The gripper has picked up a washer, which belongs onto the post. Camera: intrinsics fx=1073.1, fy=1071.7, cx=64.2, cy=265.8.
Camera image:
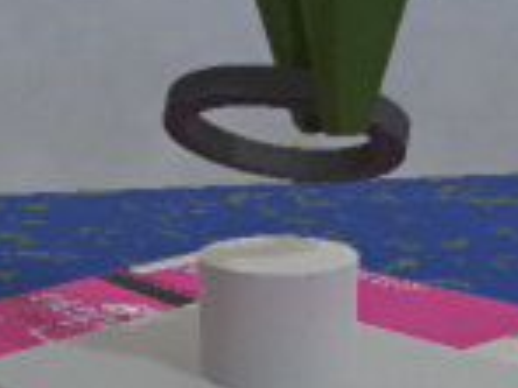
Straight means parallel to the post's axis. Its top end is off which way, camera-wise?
Away from the camera.
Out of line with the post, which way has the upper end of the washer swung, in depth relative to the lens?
Away from the lens
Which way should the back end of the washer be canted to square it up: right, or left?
It should be canted left.
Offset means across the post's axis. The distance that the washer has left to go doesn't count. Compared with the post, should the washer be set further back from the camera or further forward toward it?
Further back
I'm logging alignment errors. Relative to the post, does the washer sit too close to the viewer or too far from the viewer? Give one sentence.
It sits too close to the viewer.
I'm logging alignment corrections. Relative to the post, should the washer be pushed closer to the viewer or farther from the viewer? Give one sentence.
It should be pushed farther from the viewer.
